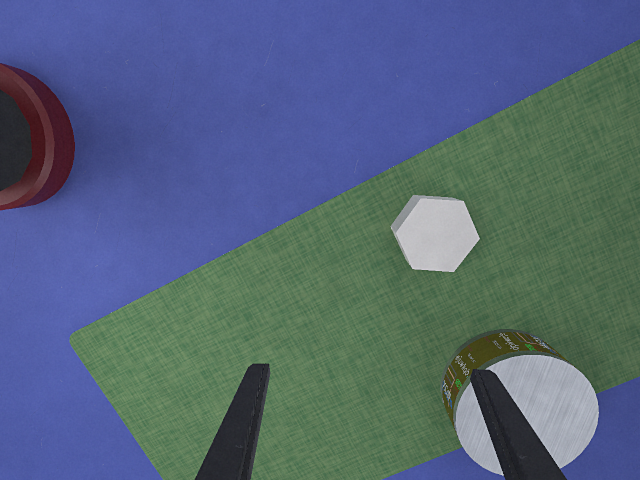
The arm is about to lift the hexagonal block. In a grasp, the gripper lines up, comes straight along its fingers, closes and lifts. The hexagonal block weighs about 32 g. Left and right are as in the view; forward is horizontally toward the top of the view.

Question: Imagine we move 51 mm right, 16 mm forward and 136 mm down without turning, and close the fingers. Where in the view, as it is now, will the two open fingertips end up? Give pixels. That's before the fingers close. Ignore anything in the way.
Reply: [387, 229] and [480, 230]

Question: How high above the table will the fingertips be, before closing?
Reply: 10 mm

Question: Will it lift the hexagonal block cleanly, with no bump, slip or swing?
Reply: Yes
